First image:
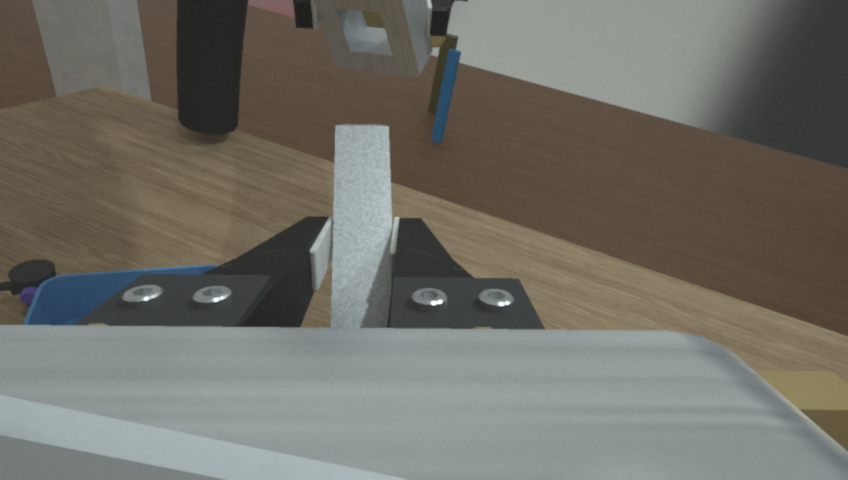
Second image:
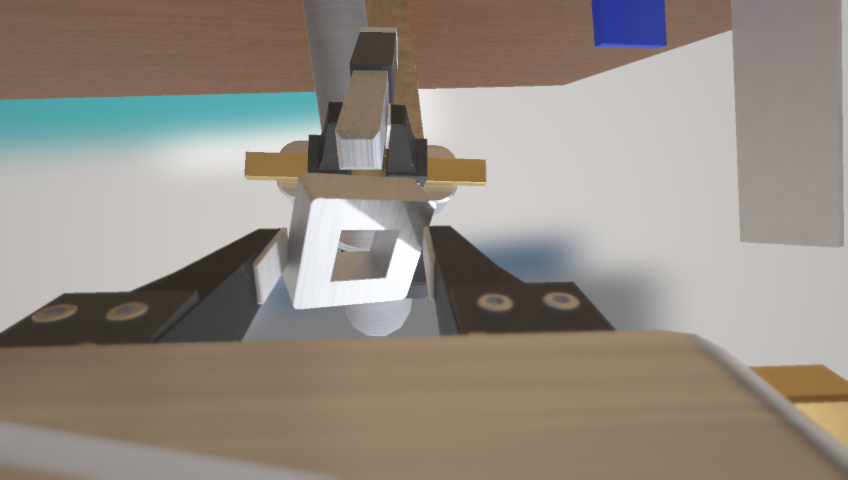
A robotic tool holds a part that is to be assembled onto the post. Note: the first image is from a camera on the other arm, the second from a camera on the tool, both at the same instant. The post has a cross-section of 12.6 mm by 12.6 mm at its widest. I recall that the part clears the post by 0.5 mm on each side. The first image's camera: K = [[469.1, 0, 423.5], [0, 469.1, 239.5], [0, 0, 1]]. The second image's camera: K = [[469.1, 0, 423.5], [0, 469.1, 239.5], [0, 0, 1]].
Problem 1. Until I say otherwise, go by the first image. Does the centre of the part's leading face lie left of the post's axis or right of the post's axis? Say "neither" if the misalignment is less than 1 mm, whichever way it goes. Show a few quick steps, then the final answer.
Leading end at (364, 32), post at (362, 135)
Gap along the axis ≈ 32.8 mm
Pushed straight on, it lands at (365, 130)
Its miss has a component of 3.0 px right
Scale that way ≈ 4.03 px/mm
Offset = 3.0 / 4.03 = 0.7 mm
So: neither
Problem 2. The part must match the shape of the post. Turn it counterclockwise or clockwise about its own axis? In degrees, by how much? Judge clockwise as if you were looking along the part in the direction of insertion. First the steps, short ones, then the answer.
Across its leading end, its midline runs from (321, 28) to (410, 37)
Matched to the post, that would run from (318, 15) to (411, 49)
So it's rolled about 17° clockwise
So: counterclockwise, 17°
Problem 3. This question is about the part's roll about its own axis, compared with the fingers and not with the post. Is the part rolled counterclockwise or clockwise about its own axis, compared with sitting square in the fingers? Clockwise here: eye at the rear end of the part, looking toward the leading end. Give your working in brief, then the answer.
Across its leading end, its midline runs from (321, 28) to (410, 37)
Square in the fingers, that would run from (318, 16) to (411, 49)
So it's rolled about 17° clockwise
So: clockwise
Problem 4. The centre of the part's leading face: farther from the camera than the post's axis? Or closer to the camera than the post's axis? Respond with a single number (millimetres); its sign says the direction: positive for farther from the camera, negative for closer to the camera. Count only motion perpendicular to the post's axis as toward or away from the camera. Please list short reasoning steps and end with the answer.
The first image: leading end at (364, 32), post at (362, 135)
The second image: leading end at (349, 228), post at (358, 153)
Let g be the gap along the axis, d the offset away from the first image's camera, and s the offset to the right in the first image
s ≈ 0.7 mm
In the first image it looks 27.7 mm out along the axis: 0.8 g - 0.59 d = 27.7
In the second image it looks 17.5 mm out along the axis: 0.48 g - 0.85 d - 0.23 s = 17.5
Solving: g = 33.1 mm, d = -2.1 mm
So: -2.1
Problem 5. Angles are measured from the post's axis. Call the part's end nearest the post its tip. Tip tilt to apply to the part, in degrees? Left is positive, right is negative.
-25°
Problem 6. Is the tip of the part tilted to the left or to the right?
The tip is tilted to the left.
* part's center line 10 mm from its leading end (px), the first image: (379, 10)
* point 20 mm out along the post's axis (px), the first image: (362, 74)
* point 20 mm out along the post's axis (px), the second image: (350, 191)
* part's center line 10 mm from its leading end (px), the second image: (363, 252)
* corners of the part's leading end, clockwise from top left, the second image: (298, 171), (416, 178), (388, 272), (281, 278)
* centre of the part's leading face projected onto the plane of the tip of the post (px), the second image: (361, 160)
